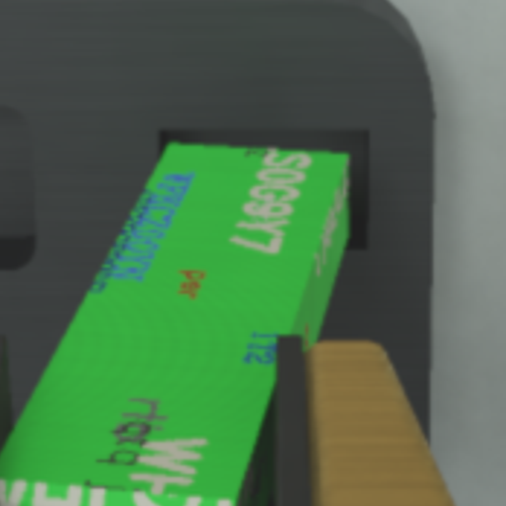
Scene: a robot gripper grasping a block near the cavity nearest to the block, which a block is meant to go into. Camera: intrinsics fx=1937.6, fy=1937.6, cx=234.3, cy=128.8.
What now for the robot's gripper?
Swing the block's tail end 8° to the right and 9° toward the viewer, pivoting on its tip. Shift the block 3.9 mm away from the viewer. Then guide it straight in.
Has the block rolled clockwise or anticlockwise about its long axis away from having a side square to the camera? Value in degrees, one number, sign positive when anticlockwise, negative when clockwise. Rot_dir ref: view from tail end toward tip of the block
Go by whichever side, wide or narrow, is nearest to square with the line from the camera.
21
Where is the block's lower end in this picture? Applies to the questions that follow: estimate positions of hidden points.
(260, 185)
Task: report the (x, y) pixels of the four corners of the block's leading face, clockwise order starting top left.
(182, 150), (338, 159), (338, 219), (184, 210)
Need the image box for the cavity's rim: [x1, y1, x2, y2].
[157, 129, 369, 249]
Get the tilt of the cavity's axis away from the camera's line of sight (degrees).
16
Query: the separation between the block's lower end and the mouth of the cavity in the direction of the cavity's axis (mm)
11.8
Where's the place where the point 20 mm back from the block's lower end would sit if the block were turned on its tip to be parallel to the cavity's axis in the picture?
(254, 254)
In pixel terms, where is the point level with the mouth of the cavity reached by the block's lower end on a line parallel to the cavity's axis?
(263, 150)
